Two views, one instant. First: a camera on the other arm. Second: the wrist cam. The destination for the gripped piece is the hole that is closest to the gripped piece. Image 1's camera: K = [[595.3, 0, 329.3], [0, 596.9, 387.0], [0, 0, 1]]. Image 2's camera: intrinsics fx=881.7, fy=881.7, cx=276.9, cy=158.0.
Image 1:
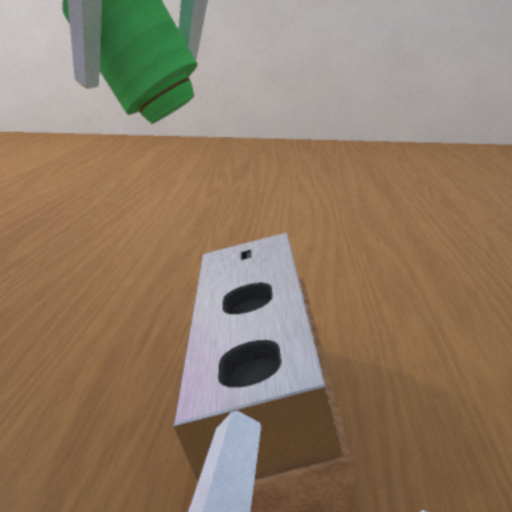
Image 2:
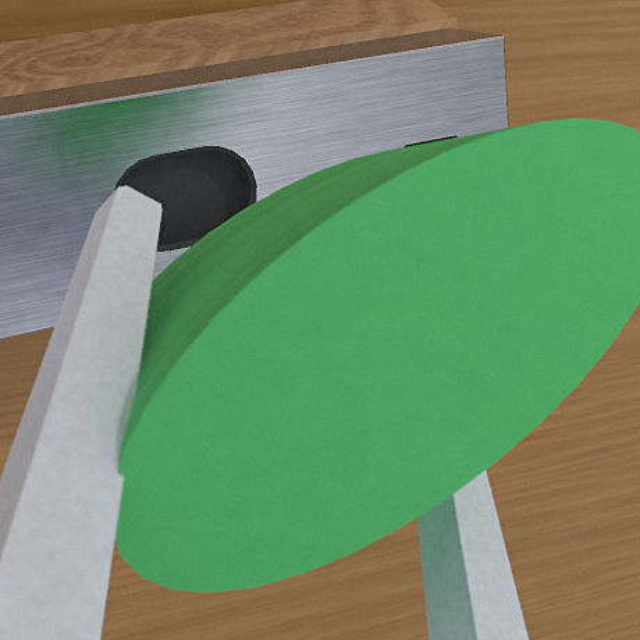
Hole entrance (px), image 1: (247, 297)
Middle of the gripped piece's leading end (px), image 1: (172, 110)
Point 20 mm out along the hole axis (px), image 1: (231, 247)
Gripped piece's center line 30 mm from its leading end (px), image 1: (114, 12)
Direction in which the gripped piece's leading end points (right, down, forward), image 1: [0.47, 0.77, 0.42]
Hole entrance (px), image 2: (186, 199)
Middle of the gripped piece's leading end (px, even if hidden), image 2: (280, 298)
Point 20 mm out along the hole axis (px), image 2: (208, 227)
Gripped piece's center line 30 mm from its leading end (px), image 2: (390, 323)
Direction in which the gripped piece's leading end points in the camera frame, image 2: [-0.33, 0.07, 0.94]
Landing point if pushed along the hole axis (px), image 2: (178, 175)
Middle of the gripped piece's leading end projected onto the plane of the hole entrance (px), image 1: (234, 301)

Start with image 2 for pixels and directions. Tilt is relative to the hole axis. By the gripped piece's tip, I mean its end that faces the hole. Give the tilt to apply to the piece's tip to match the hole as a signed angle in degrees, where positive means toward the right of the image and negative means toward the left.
+3°

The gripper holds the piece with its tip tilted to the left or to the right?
The tip is tilted to the left.

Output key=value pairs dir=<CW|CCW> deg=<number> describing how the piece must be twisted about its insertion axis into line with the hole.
dir=CW deg=19

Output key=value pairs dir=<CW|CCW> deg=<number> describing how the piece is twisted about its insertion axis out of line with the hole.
dir=CCW deg=19

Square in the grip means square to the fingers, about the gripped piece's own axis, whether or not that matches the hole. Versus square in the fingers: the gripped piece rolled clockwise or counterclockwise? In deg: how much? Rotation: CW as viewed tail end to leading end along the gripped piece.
Clockwise, 33 degrees

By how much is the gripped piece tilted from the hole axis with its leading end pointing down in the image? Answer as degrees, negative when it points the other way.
16

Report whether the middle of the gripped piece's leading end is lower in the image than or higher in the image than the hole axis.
Higher

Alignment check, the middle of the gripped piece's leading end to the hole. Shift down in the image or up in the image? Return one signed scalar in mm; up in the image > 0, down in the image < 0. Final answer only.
-4.8
